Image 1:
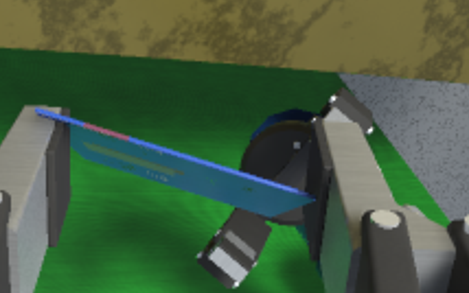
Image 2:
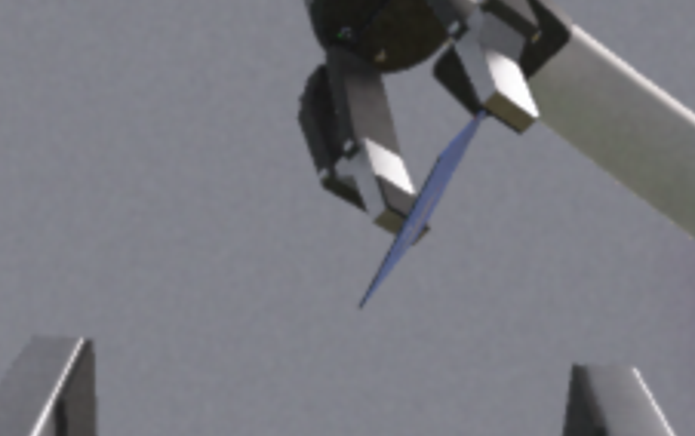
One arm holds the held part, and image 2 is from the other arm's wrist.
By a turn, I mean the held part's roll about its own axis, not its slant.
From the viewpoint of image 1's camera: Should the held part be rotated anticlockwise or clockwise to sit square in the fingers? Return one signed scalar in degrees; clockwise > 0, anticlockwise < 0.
-14
